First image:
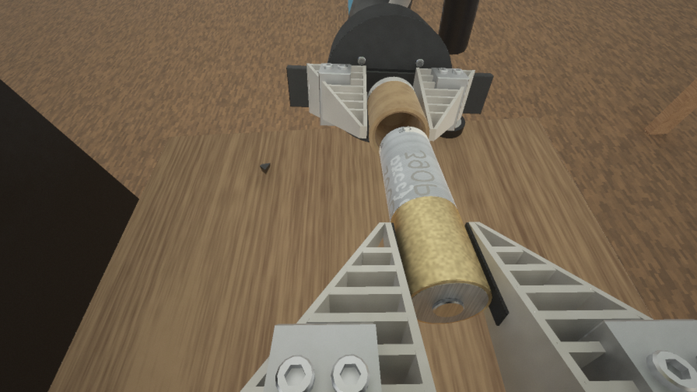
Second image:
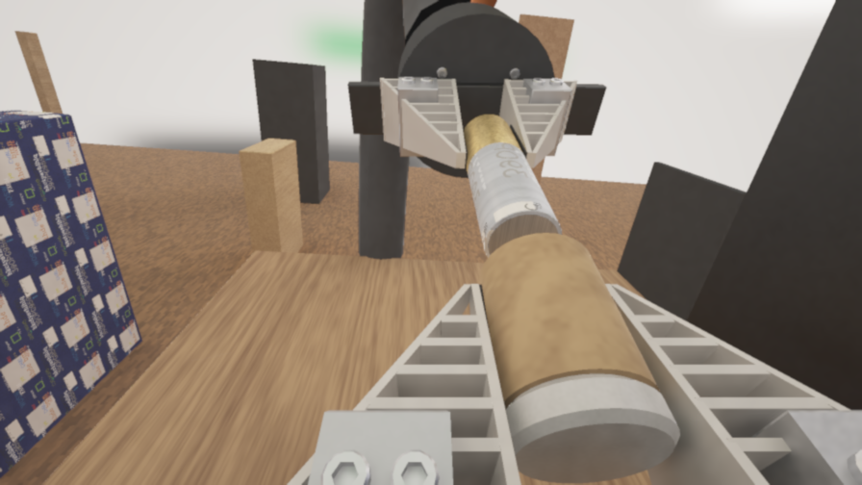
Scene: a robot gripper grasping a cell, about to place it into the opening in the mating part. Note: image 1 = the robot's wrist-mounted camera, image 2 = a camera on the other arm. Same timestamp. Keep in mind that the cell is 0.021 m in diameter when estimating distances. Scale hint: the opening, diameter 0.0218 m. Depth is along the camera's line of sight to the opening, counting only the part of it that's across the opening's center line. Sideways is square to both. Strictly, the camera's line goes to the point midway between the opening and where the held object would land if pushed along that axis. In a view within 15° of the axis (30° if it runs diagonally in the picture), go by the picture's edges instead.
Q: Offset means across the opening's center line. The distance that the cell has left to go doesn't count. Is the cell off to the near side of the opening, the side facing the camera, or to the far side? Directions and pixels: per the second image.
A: near

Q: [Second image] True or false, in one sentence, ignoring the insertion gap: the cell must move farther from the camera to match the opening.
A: True, it must move farther from the camera.

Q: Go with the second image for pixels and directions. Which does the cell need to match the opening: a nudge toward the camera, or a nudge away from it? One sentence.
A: It needs a nudge away from the camera.

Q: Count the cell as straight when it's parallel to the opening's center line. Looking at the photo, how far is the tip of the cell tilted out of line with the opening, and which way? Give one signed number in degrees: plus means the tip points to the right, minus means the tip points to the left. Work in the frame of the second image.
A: 2°

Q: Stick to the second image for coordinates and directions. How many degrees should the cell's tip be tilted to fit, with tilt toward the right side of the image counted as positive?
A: -2°
